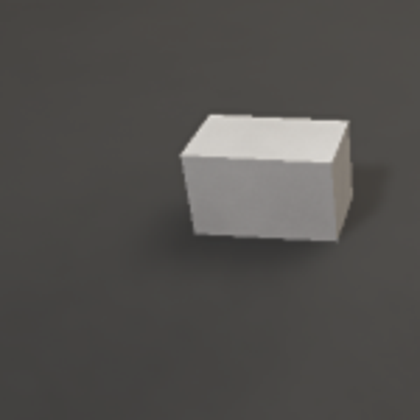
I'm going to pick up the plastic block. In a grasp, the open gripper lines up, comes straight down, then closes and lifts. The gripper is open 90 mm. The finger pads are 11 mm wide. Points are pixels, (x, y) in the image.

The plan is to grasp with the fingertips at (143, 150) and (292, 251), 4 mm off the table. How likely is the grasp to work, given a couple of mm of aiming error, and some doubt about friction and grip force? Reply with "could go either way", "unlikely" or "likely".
unlikely
